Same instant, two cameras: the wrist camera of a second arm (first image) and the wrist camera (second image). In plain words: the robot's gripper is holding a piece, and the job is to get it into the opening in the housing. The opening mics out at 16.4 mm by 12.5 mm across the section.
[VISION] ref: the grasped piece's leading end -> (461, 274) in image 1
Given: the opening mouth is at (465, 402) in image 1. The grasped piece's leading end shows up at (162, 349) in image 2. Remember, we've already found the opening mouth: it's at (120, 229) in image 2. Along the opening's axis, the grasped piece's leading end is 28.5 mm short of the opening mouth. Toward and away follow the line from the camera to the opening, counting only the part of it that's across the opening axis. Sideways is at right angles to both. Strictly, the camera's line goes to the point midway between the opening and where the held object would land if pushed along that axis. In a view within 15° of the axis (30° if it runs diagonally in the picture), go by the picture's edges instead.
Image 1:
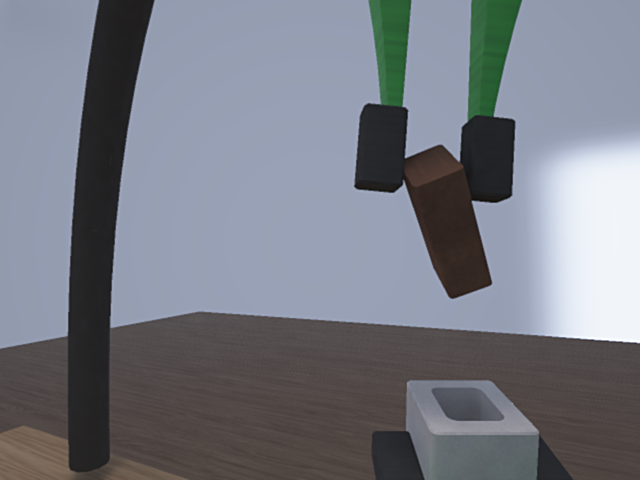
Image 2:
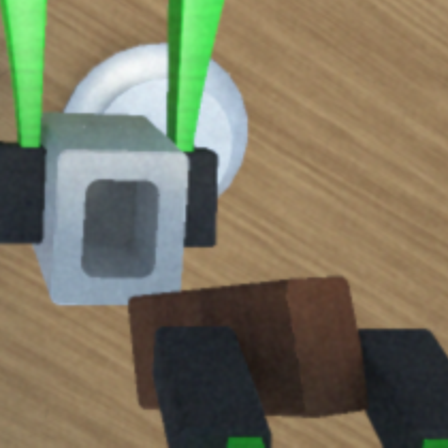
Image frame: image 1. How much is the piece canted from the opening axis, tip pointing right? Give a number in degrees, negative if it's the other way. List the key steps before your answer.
Tip at (461, 274)
30 mm back along its center line: (428, 164)
If it were straight, that would be at (465, 144)
The difference has a component of 33.0 px left
At about 4.84 px/mm, that's 33.0 / 4.84 = 6.8 mm
Its rear end leans asin(6.8 / 30) = 13° that way, so its tip points right
Answer: 13
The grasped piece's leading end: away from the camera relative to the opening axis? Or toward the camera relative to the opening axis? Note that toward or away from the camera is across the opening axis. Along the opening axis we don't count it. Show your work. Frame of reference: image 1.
Image 1: tip at (461, 274), opening at (465, 402)
Image 2: tip at (162, 349), opening at (120, 229)
Let g be the gap along the axis, d the offset away from image 1's camera, and s the offset to the right in image 1
s ≈ -1.9 mm
In image 1 it looks 28.5 mm out along the axis: 0.91 g + 0.41 d = 28.5
In image 2 it looks -3.8 mm across the axis (right is positive): -0.8 d - 0.6 s = -3.8
Solving: g = 28.5 mm, d = 6.2 mm
Answer: away
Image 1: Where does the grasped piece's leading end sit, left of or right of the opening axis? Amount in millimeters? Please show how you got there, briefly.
Tip at (461, 274), opening at (465, 402)
Gap along the axis ≈ 28.5 mm
Pushed straight in, it lands at (457, 390)
Its miss has a component of 8.8 px left
Scale that way ≈ 4.52 px/mm
Offset = 8.8 / 4.52 = 1.9 mm
Answer: 1.9 mm left
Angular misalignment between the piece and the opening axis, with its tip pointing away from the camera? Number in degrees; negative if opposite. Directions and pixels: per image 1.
32
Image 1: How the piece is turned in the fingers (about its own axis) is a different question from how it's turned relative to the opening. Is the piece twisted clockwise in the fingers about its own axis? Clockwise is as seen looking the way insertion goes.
no
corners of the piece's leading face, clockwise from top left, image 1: (431, 265), (470, 250), (494, 284), (450, 300)
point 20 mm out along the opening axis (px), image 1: (468, 317)
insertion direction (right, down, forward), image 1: [0.00, 0.99, 0.10]
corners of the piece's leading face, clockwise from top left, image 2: (126, 296), (184, 292), (198, 402), (138, 410)
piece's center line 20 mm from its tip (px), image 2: (265, 346)
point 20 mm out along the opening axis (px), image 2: (150, 277)
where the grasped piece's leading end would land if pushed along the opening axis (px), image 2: (117, 267)
